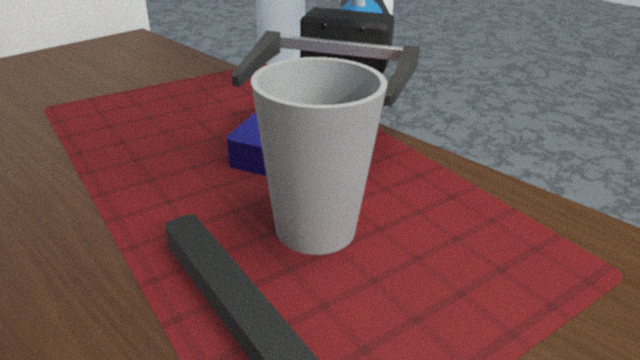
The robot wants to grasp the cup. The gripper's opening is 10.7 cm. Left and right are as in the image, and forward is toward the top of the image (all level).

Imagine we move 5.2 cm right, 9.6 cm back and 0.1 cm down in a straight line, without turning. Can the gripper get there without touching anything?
No.
